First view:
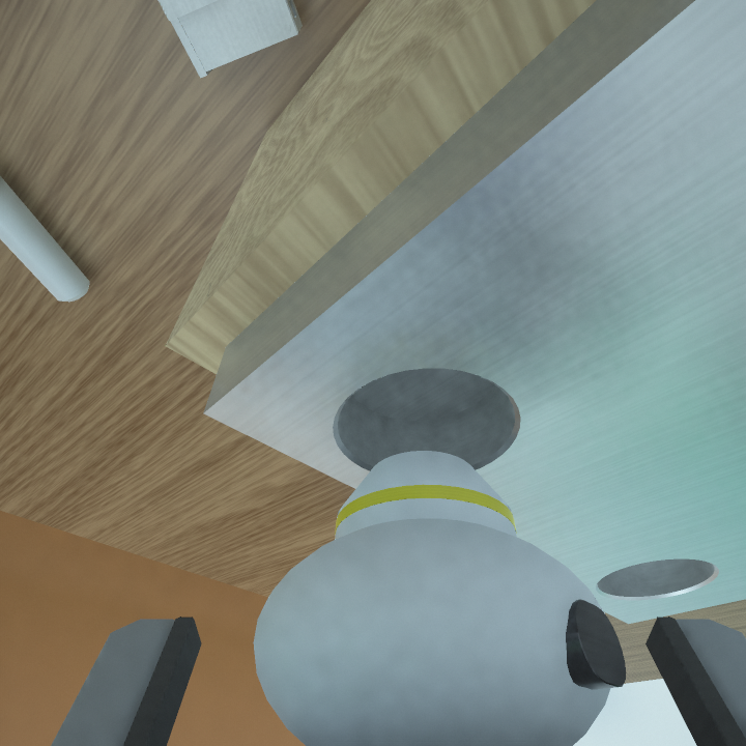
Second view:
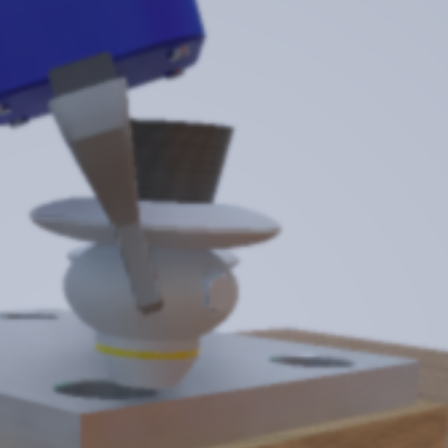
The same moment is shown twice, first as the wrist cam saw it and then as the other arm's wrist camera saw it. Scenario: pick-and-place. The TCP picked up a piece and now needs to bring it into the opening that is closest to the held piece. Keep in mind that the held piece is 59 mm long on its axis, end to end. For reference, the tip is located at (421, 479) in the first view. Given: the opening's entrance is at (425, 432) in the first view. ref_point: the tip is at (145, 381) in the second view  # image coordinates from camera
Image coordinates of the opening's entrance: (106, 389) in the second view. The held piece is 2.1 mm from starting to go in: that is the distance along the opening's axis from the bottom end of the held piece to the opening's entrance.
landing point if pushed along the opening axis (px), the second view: (144, 390)
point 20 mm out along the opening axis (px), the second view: (108, 305)
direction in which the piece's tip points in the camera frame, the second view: [-0.05, 0.97, 0.23]
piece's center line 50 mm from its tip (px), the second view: (158, 166)
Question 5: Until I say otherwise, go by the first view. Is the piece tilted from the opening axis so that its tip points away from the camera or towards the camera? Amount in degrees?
towards, 2°
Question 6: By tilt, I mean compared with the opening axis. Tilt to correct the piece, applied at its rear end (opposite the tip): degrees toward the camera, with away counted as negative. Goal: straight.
2°
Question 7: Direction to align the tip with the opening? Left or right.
right
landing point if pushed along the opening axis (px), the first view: (421, 467)
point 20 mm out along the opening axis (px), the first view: (437, 579)
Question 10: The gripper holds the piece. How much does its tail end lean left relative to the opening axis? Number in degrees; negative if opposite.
1
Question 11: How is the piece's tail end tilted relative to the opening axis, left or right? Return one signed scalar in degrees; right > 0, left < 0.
-1
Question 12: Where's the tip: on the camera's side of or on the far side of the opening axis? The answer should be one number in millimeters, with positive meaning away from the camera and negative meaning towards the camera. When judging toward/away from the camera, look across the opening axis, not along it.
9.1
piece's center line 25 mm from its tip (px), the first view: (430, 673)
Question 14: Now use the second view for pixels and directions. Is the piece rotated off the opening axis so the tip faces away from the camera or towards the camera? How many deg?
away, 1°
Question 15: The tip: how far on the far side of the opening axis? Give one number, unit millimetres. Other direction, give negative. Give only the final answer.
-0.3
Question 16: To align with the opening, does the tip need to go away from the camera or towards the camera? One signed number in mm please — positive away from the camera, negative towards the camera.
0.3
